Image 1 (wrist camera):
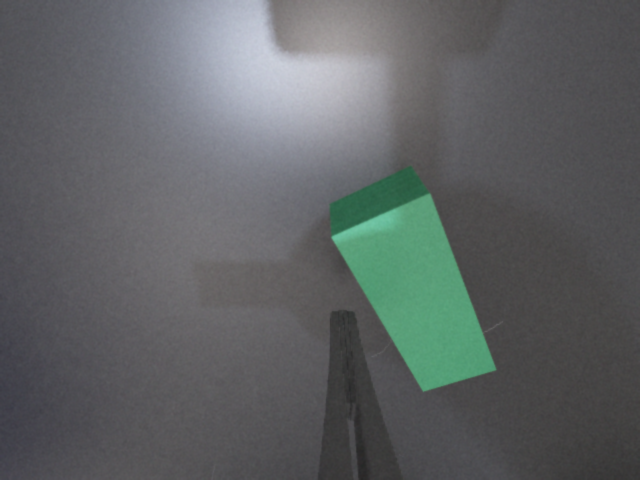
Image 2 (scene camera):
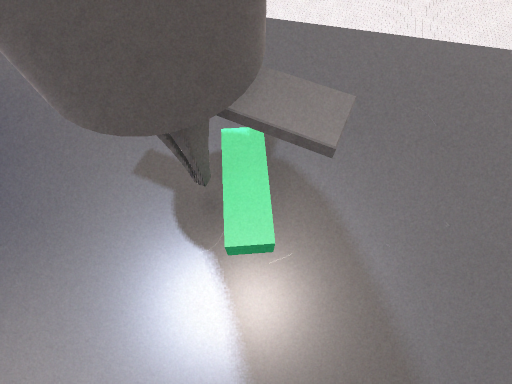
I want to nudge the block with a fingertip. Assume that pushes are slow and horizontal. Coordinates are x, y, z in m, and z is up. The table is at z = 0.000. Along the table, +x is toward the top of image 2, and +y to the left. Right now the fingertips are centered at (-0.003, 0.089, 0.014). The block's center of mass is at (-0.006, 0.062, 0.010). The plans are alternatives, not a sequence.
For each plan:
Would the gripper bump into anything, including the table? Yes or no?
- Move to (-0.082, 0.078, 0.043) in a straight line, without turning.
No
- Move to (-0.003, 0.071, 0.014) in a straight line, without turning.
Yes
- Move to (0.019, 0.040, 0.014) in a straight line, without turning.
Yes
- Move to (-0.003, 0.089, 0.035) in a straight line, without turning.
No
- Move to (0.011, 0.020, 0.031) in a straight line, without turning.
Yes
